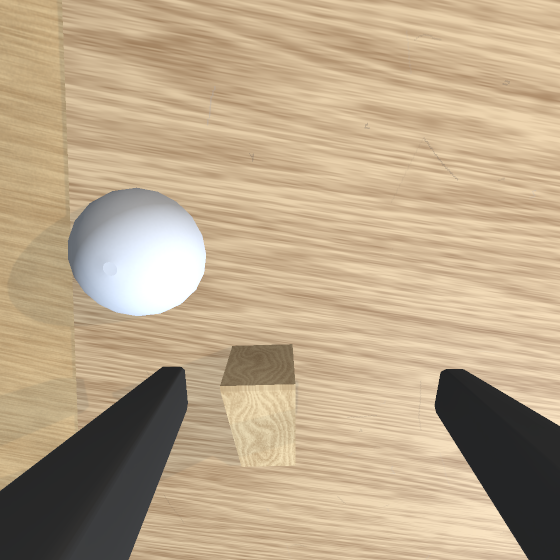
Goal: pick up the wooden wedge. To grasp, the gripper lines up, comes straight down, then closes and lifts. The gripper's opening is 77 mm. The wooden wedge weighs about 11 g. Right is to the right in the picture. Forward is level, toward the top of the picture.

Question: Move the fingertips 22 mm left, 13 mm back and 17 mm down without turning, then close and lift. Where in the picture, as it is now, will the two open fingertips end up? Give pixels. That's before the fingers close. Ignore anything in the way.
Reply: (143, 389) and (350, 391)

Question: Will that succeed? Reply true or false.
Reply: true

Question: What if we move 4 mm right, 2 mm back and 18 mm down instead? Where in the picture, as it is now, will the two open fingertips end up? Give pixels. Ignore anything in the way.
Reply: (213, 361) and (423, 362)

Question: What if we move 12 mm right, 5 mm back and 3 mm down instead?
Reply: (228, 394) and (469, 397)

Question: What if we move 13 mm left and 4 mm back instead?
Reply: (145, 397) and (393, 399)
